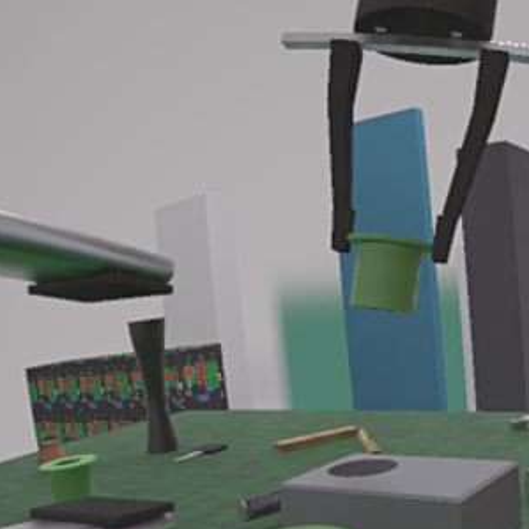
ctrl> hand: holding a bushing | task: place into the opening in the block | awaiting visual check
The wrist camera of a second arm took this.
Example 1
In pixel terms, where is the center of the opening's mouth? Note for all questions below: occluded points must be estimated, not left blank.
(362,467)
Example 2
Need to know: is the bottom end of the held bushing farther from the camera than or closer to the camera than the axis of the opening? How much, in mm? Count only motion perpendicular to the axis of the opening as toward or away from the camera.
Can't tell exactly from this view: probably between 8.0 mm closer and 7.0 mm farther. I'd look again from closer, or from another side.
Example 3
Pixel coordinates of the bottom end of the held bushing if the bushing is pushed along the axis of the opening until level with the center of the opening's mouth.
(395,463)
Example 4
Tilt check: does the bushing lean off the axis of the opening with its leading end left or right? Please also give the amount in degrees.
Left, 13 deg
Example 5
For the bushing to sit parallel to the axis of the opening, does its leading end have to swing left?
No
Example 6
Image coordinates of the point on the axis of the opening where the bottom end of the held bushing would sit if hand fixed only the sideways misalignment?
(347,312)
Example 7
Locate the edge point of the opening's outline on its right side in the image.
(398,464)
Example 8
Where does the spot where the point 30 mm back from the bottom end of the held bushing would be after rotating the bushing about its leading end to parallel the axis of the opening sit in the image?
(376,242)
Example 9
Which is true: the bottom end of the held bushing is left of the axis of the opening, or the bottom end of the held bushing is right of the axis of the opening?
Right
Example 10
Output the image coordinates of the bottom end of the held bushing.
(381,309)
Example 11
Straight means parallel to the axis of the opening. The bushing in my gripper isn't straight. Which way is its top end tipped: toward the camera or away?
Away from the camera.
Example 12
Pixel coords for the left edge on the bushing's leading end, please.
(349,305)
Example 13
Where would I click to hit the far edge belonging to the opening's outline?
(362,459)
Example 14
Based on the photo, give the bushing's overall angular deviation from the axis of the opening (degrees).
13 deg
